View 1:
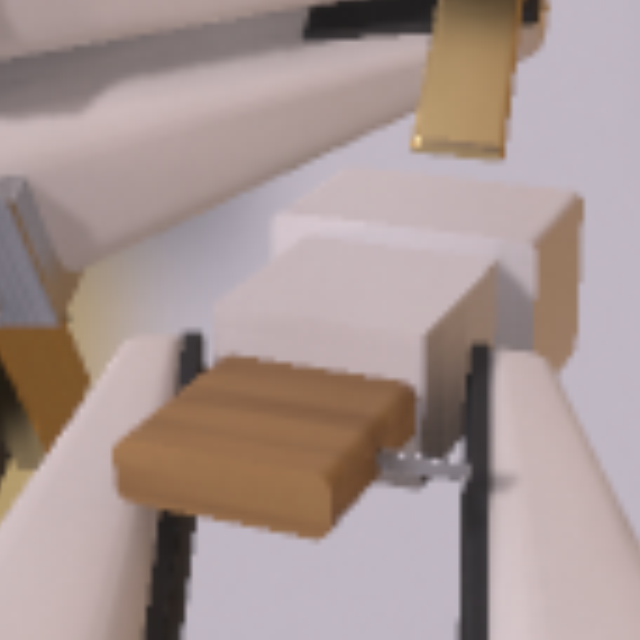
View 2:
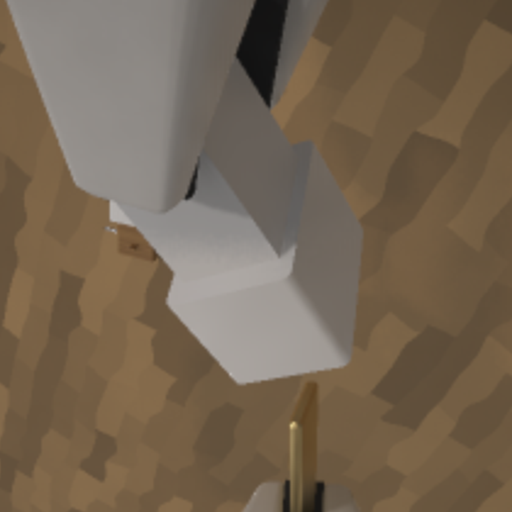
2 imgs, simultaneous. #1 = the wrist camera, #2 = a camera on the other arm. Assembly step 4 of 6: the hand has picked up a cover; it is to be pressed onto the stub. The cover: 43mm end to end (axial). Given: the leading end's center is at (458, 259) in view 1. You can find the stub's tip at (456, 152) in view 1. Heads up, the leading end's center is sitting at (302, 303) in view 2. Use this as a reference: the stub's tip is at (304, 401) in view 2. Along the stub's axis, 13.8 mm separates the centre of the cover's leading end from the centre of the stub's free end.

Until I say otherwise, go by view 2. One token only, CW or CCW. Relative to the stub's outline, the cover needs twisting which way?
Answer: CW

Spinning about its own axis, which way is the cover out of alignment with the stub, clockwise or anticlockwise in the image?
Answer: It's out anticlockwise.

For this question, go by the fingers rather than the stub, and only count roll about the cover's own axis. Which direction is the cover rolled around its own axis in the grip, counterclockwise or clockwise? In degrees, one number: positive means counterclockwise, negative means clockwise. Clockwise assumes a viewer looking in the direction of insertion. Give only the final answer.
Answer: 1

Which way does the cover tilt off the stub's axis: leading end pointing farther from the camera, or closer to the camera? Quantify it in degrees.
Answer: 8° farther

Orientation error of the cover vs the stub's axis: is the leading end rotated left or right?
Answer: Right

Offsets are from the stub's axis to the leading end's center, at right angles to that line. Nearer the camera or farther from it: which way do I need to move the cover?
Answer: Nearer the camera.

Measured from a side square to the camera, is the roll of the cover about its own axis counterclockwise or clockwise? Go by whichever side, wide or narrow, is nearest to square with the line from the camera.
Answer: Clockwise
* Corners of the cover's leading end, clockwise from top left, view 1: (342, 163), (584, 190), (576, 356), (341, 323)
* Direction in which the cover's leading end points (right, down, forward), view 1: [0.40, -0.22, 0.89]
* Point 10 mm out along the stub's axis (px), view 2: (304, 339)
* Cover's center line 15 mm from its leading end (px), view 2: (236, 208)
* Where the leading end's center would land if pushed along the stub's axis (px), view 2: (302, 391)
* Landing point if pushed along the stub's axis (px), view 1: (475, 149)
